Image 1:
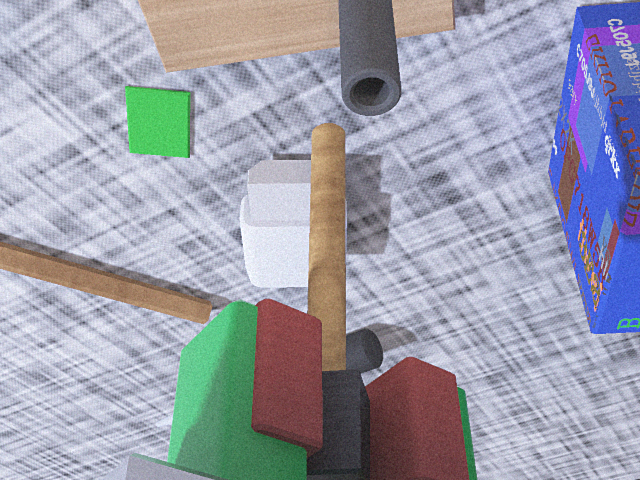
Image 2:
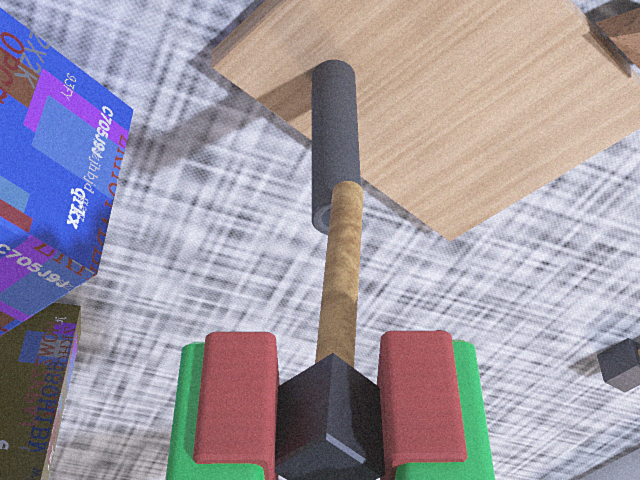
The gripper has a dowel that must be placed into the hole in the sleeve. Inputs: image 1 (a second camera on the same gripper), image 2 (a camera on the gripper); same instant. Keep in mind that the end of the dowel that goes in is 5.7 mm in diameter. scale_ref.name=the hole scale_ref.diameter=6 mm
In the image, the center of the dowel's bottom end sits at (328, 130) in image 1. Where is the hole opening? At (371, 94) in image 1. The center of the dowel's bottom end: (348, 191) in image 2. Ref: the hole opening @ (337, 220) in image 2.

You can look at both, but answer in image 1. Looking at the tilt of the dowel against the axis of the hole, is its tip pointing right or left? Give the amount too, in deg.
2 deg right
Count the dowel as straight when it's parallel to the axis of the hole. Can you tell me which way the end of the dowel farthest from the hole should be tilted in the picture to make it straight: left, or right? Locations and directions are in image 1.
Right
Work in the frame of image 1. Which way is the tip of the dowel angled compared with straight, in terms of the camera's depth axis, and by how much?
Toward the camera, 9°
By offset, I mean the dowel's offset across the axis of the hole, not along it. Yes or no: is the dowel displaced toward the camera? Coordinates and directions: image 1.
No
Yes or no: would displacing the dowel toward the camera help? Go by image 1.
Yes
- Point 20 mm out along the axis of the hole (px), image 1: (377, 181)
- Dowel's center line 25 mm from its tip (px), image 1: (327, 258)
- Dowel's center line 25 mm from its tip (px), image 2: (340, 286)
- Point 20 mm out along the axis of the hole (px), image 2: (339, 305)
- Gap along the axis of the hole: 1.4 mm
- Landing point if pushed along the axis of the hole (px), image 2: (348, 185)
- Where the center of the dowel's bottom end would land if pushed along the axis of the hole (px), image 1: (328, 125)
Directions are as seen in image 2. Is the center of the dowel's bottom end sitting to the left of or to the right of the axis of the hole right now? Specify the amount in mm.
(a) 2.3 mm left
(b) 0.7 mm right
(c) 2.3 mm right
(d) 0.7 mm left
c
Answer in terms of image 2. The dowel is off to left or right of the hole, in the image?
Right
